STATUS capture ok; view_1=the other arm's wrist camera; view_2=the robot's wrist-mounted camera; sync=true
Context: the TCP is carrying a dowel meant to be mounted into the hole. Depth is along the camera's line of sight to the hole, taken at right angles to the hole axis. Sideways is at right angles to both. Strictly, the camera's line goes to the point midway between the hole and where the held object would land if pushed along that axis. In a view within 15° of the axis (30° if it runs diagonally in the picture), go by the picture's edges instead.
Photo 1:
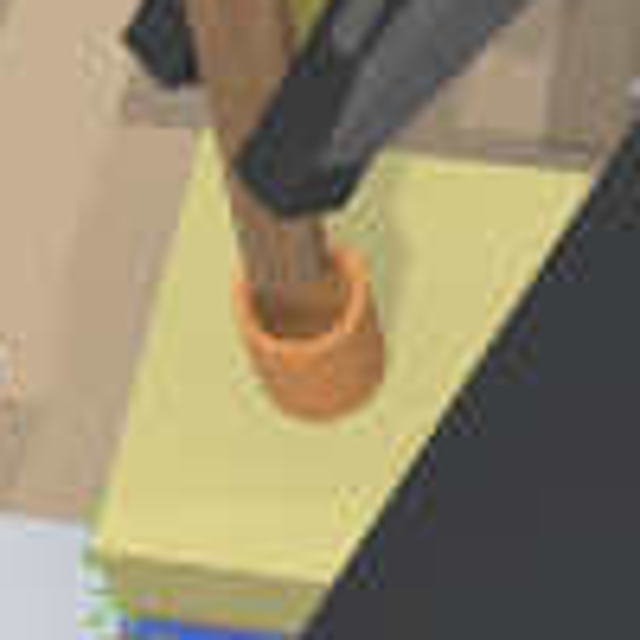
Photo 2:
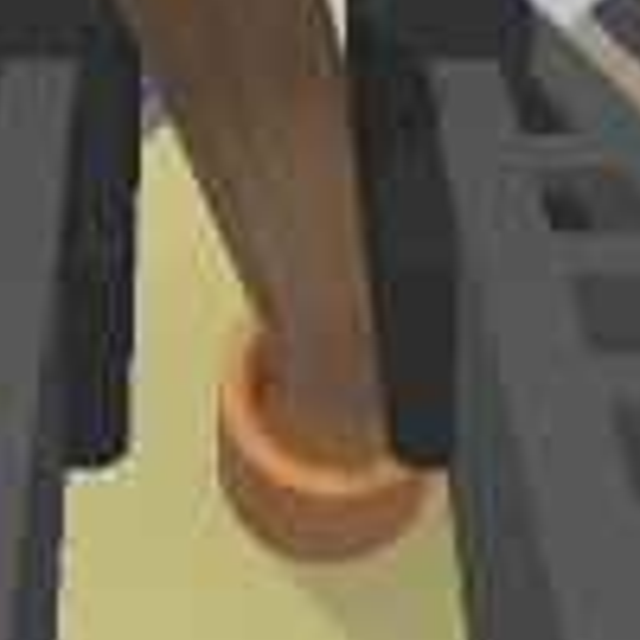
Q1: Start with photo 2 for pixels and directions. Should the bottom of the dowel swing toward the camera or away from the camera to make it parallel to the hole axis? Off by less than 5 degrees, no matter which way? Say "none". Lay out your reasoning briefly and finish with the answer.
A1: Bottom at (351, 349)
50 mm back along its center line: (231, 16)
If it were straight, that would be at (403, 6)
The difference has a component of 30.3 px toward the camera
At about 21.64 px/mm, that's 30.3 / 21.64 = 1.4 mm
Its rear end leans asin(1.4 / 50) = 2° that way, so its bottom points away from the camera
Final answer: none
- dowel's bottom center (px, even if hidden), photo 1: (286, 260)
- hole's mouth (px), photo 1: (299, 292)
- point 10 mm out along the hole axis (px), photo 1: (284, 249)
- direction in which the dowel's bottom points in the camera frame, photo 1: [-0.04, 0.45, 0.89]
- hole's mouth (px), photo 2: (335, 380)
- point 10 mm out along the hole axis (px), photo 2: (342, 329)
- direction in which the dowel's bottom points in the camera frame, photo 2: [0.15, 0.42, 0.90]
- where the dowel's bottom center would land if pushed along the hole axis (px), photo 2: (346, 381)
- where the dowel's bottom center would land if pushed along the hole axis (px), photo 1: (295, 288)
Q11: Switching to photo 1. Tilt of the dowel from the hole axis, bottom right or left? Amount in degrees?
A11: 3 degrees left
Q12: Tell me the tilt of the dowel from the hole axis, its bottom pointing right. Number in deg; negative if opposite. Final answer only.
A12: -3
